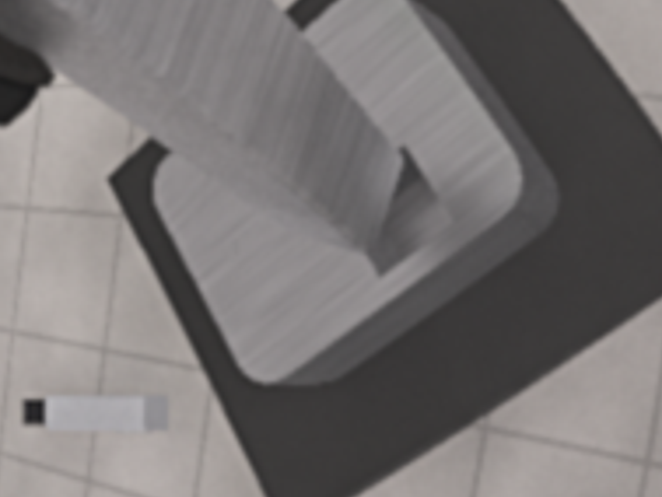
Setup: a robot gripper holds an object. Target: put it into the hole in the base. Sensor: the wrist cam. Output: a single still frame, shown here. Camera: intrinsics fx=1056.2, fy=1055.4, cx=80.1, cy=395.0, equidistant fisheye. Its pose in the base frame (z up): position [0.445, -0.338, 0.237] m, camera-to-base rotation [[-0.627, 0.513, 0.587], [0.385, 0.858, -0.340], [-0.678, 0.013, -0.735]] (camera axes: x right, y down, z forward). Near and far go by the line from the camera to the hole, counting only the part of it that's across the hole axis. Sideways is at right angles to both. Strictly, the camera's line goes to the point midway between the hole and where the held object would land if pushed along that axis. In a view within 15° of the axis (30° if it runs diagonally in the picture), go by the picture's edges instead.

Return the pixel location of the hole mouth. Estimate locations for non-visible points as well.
(392, 211)

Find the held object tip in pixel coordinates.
(340, 192)

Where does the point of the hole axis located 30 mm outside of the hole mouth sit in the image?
(322, 189)

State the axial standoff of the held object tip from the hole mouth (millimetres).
27.4

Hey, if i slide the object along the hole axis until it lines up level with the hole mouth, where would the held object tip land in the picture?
(402, 211)

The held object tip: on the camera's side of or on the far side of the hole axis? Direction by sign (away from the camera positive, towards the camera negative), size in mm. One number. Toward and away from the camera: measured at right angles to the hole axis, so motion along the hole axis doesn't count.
-2.3

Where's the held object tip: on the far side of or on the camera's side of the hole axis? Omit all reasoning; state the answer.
Camera's side

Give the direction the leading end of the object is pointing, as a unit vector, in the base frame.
[0.23, 0.02, -0.97]

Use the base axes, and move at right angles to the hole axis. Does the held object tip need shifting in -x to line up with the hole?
No

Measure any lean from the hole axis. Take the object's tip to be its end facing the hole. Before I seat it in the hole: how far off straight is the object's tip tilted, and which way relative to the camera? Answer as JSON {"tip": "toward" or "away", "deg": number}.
{"tip": "away", "deg": 7}

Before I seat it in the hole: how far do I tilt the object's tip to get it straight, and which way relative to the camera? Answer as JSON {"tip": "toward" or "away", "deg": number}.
{"tip": "toward", "deg": 7}

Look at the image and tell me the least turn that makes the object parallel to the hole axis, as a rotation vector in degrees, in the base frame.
[-1, 13, 0]

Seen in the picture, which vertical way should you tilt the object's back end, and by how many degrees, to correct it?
Down, 11°

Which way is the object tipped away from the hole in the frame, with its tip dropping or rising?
dropping
